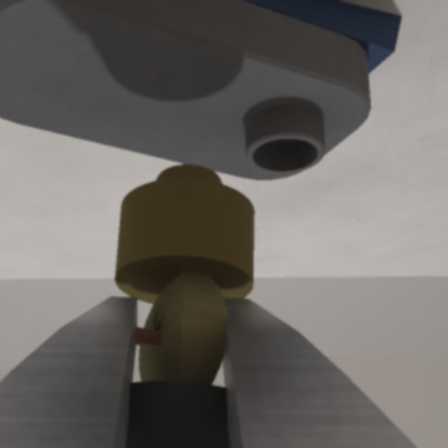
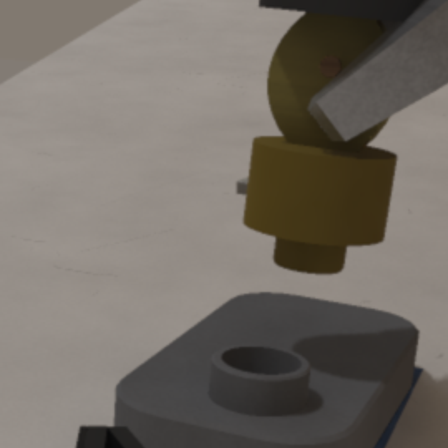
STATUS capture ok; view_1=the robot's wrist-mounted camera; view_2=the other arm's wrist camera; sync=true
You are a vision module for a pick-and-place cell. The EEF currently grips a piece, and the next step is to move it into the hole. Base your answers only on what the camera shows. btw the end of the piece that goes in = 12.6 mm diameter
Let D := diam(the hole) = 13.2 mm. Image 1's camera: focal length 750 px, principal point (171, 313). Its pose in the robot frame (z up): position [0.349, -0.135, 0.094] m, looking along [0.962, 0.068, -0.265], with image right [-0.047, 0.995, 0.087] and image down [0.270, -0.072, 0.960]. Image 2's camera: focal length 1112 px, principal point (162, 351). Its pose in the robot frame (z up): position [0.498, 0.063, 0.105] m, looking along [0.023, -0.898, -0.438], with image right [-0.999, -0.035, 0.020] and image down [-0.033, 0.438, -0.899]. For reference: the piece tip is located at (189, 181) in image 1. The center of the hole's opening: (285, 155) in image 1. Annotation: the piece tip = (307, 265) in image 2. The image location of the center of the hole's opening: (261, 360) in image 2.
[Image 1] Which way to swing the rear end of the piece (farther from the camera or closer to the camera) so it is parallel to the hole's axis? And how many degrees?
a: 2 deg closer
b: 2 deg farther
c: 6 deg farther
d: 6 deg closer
b

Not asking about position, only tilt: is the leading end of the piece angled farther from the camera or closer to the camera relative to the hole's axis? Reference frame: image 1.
Farther

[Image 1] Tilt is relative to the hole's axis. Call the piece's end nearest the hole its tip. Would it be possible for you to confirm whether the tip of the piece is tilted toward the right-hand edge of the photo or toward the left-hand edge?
It is tilted toward the right-hand edge.

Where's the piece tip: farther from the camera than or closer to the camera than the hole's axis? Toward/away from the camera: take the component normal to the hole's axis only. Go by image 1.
Closer

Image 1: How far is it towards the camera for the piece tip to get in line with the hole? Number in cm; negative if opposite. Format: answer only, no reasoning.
-1.08
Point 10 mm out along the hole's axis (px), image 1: (286, 200)
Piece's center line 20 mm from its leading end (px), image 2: (324, 152)
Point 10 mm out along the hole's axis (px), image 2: (267, 301)
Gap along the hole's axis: 1.11 cm
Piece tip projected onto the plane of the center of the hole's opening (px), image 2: (301, 325)
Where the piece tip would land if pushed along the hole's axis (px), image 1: (189, 129)
